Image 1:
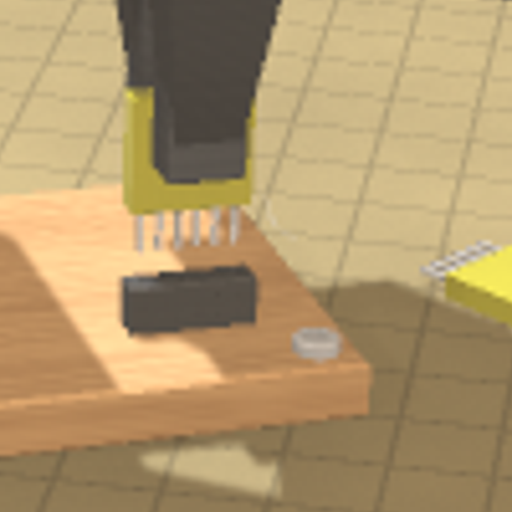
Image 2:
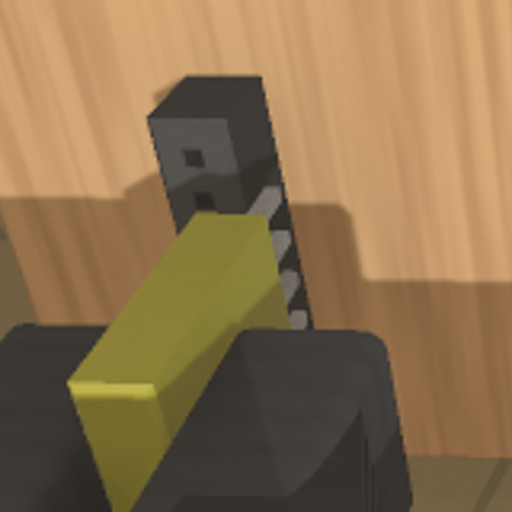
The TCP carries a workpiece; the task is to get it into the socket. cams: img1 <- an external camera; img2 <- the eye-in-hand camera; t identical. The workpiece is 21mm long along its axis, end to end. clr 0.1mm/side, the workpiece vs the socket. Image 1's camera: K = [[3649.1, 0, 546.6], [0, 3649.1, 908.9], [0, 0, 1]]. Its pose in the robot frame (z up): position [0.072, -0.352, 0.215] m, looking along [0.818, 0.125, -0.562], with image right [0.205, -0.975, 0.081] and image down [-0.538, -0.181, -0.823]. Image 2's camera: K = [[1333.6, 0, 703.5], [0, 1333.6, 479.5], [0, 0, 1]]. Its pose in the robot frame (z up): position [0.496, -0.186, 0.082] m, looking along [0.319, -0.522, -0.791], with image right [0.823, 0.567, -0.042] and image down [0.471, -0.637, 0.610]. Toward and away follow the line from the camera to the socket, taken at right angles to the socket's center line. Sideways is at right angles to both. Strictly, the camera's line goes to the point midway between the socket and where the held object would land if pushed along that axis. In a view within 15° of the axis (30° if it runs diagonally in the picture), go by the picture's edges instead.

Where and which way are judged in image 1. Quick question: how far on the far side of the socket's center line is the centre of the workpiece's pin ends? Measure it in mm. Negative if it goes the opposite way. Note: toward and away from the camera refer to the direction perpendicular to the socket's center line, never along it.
4.9
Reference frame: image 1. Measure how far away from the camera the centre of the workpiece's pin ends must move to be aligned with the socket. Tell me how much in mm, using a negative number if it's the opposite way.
-4.9
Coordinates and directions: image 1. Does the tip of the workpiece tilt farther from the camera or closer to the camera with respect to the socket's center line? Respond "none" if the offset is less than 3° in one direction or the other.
none
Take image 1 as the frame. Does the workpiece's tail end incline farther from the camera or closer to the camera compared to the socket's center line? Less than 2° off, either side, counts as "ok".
ok
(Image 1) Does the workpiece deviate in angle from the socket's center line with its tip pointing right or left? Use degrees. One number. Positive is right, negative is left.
0
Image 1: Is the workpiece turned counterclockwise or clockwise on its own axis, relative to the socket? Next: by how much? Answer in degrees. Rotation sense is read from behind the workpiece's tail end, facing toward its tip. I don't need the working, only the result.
0°
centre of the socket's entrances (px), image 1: [190, 275]
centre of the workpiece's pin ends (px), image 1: [186, 246]
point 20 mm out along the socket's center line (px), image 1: [194, 129]
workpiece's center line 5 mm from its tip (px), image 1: [187, 210]
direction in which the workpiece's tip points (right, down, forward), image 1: [-0.08, 0.82, 0.56]
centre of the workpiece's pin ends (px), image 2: [296, 296]
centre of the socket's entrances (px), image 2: [219, 263]
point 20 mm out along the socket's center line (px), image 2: [74, 474]
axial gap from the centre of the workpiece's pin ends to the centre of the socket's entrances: 1.8 mm
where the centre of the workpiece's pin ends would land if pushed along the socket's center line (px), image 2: [305, 281]
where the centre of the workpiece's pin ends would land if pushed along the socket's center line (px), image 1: [186, 259]
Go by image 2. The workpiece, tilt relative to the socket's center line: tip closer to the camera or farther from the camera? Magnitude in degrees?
0°
